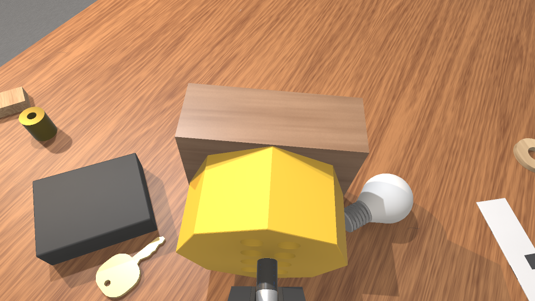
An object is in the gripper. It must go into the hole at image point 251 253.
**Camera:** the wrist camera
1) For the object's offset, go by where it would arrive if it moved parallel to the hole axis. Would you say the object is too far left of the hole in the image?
No

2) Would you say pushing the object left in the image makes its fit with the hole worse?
No

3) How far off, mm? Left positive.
-8.6 mm

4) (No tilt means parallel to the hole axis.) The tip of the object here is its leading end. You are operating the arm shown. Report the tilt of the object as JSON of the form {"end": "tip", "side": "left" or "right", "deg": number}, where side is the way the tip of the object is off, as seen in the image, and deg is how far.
{"end": "tip", "side": "left", "deg": 3}

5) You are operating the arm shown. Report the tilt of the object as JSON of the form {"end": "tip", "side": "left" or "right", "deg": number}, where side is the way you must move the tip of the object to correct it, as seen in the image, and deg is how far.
{"end": "tip", "side": "right", "deg": 3}
